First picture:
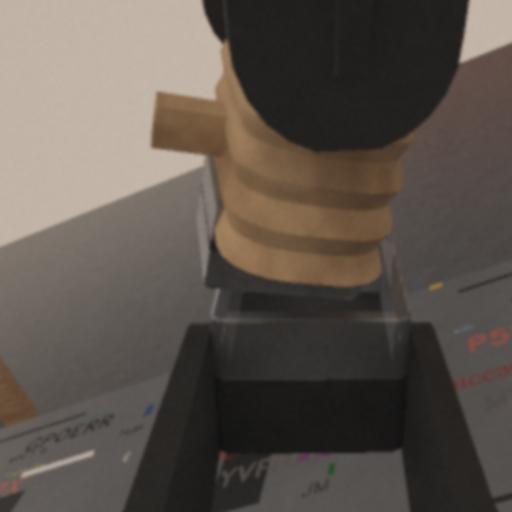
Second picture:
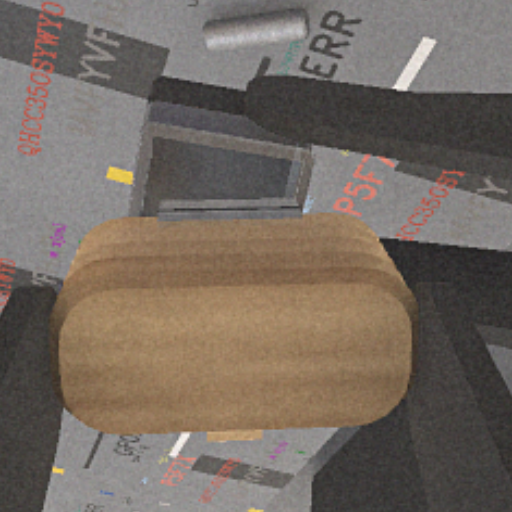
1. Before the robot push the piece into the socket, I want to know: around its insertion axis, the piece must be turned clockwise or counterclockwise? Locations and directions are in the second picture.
Clockwise

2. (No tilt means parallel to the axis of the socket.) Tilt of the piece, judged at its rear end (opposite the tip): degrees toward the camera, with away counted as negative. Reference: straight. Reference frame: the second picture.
11°

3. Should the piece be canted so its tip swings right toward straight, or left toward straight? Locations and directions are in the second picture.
Right

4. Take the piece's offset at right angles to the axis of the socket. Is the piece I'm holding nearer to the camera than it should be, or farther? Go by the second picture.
It's farther than it should be.

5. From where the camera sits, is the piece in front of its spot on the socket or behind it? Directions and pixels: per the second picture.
behind

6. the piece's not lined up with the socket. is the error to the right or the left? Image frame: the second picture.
to the right
